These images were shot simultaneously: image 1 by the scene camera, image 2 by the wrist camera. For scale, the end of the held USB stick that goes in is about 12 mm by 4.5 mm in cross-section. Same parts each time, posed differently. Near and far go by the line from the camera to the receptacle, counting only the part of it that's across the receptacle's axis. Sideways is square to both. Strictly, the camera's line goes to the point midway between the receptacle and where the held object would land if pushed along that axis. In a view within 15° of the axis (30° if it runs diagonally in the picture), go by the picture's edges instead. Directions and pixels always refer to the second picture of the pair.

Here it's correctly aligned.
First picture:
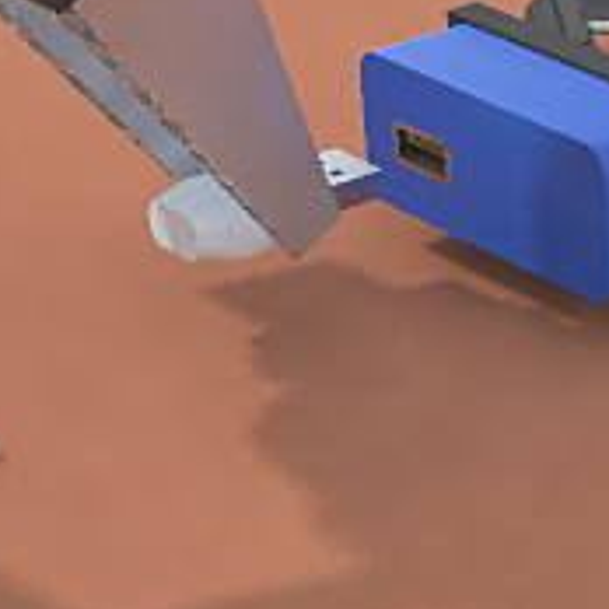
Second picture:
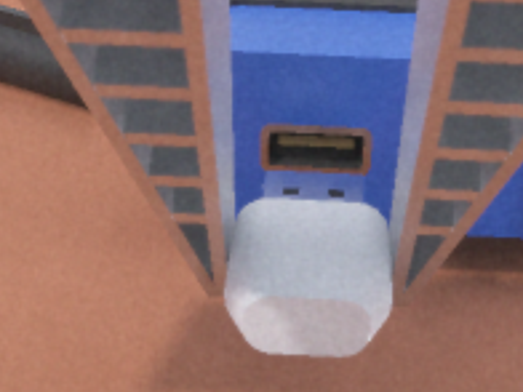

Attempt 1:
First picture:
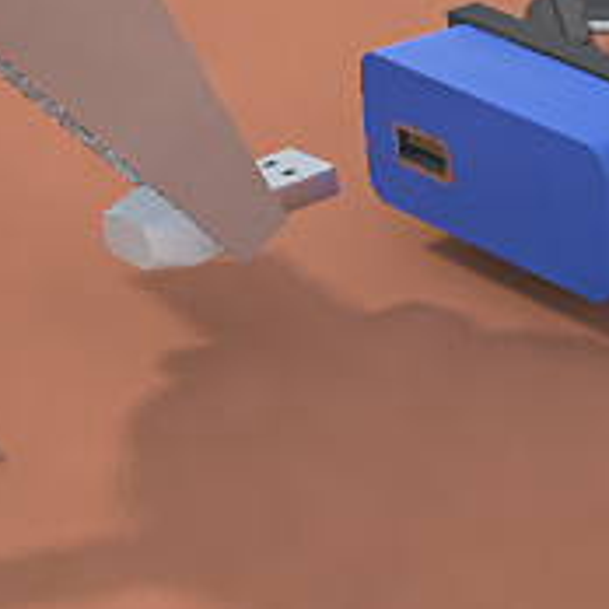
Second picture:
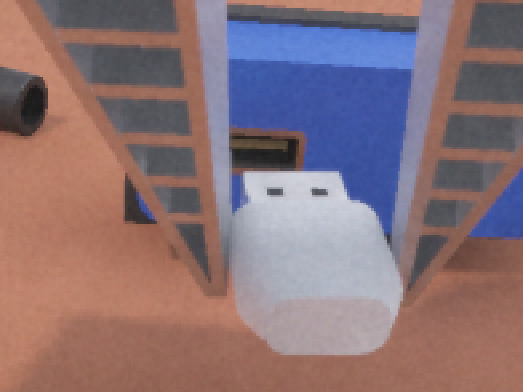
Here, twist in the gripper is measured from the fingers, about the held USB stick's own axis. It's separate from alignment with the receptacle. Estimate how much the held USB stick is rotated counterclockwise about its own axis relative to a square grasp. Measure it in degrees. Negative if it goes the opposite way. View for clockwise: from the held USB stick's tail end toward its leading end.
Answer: -2
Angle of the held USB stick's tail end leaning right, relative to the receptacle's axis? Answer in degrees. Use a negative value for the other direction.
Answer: -1
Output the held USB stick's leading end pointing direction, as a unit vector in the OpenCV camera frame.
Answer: [-0.12, -0.58, 0.81]

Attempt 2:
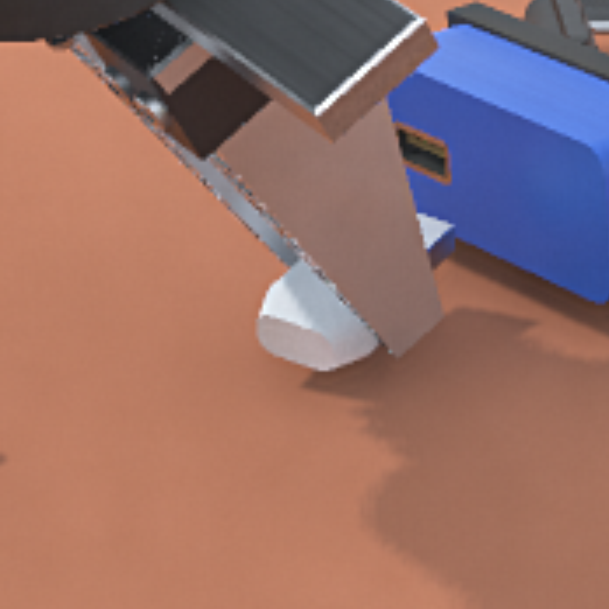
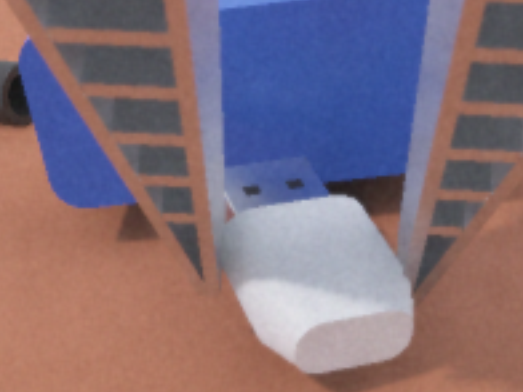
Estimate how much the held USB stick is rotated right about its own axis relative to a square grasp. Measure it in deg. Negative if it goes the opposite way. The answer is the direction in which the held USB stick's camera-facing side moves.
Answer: 2
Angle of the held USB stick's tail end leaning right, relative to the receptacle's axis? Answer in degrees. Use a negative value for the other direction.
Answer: 23
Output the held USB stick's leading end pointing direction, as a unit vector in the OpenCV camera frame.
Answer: [-0.33, -0.65, 0.68]

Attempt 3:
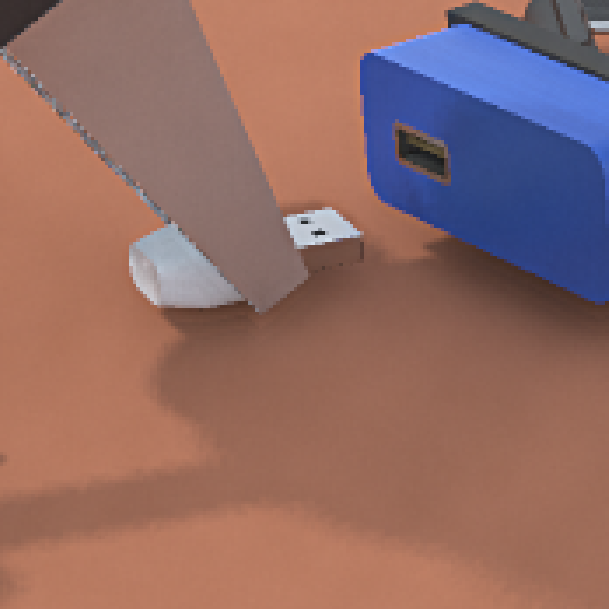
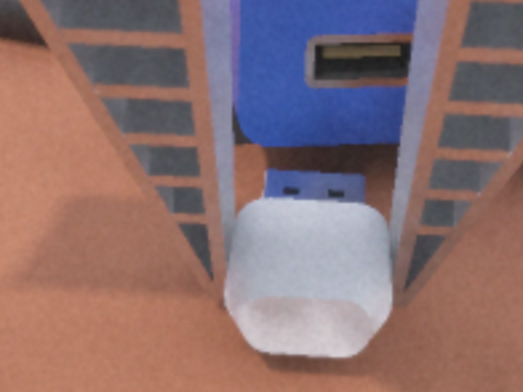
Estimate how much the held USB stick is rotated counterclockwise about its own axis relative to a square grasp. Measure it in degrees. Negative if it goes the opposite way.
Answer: -1
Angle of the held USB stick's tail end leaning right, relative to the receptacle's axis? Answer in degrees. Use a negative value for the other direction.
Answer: -9
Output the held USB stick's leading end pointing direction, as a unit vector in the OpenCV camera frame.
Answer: [0.04, -0.58, 0.82]

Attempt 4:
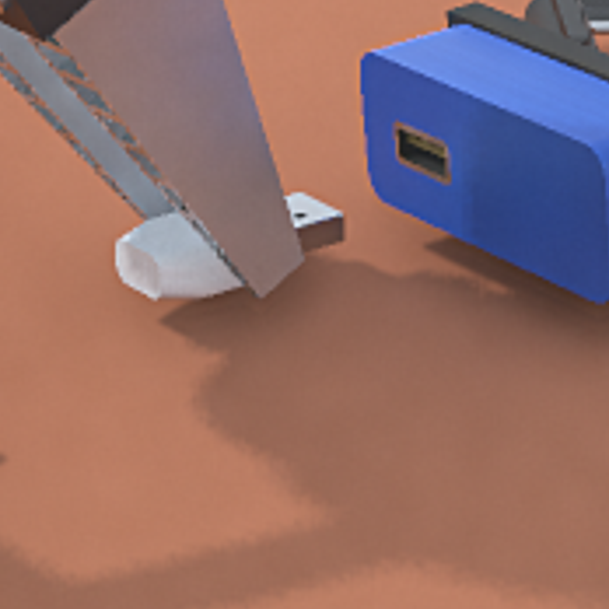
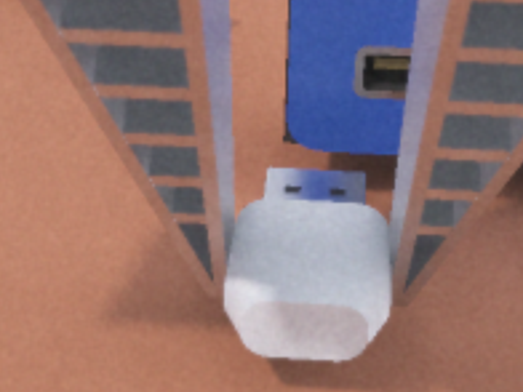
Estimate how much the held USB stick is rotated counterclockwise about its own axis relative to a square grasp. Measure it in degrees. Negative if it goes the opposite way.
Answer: 0
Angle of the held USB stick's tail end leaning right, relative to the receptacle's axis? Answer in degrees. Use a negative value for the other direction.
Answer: 0
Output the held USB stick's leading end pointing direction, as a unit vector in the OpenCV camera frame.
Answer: [0.06, -0.60, 0.80]

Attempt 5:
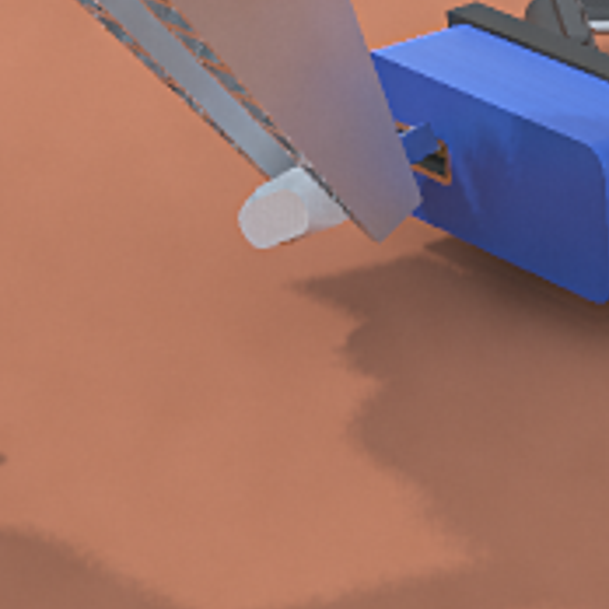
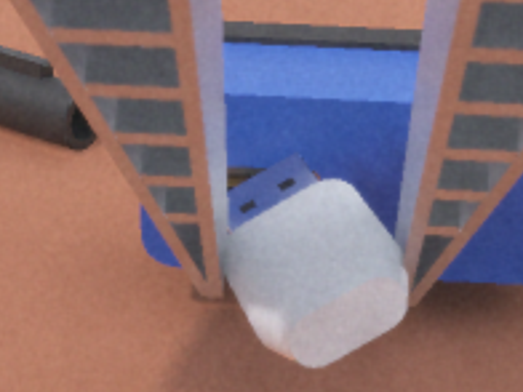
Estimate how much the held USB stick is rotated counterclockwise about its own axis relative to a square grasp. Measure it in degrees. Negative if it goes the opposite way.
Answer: 27
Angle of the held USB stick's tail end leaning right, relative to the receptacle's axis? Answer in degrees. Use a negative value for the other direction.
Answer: 19
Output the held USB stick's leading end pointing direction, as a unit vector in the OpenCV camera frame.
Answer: [-0.29, -0.55, 0.78]
